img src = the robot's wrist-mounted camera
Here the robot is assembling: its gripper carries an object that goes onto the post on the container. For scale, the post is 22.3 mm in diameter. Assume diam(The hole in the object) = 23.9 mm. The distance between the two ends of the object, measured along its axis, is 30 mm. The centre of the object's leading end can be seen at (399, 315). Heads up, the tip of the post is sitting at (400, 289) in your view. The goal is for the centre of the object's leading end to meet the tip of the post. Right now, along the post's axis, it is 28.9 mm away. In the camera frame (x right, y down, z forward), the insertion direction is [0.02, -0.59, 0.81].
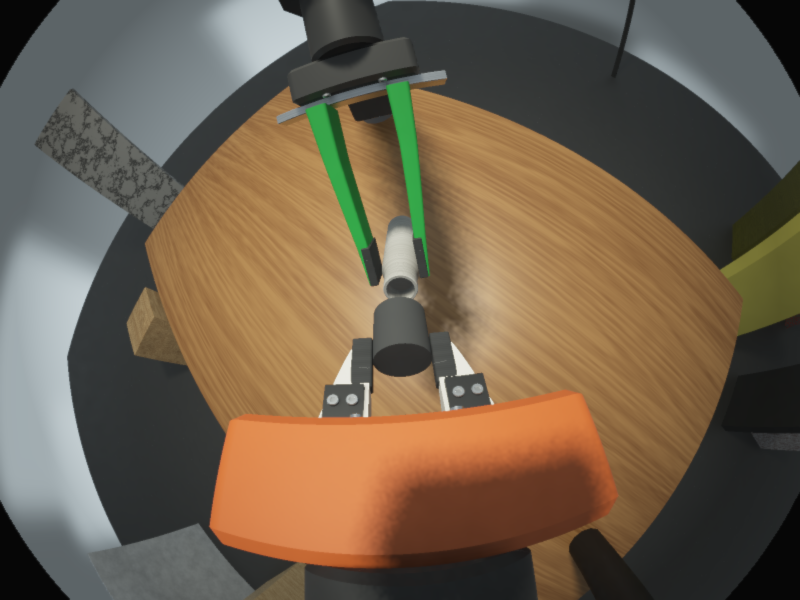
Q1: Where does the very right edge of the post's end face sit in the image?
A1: (417, 290)

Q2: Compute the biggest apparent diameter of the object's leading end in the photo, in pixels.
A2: 51 px

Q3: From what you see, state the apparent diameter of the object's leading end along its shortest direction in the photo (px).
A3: 36 px

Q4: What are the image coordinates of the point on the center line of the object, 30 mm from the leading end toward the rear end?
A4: (402, 360)

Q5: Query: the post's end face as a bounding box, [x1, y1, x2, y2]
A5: [383, 275, 417, 302]

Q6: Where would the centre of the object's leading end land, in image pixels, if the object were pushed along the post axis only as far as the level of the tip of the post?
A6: (400, 285)

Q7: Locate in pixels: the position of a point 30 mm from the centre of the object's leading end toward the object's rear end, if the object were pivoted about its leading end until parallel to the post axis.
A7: (397, 357)

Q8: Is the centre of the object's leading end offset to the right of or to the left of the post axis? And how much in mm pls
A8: Left, 0.4 mm

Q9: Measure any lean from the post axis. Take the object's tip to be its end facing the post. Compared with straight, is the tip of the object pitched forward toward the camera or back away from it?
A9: The tip is pitched forward toward the camera.

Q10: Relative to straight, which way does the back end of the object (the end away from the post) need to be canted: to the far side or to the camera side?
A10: Camera side

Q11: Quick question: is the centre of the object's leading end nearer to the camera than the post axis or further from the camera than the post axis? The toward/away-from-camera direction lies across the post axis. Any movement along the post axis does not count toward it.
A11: Nearer

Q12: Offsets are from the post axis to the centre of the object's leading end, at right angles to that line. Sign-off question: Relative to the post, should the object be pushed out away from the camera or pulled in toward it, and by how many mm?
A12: Out away from the camera, 3.0 mm

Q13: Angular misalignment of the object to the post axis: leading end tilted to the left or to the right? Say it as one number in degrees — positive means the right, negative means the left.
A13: -4

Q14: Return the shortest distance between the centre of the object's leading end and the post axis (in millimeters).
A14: 3.1 mm
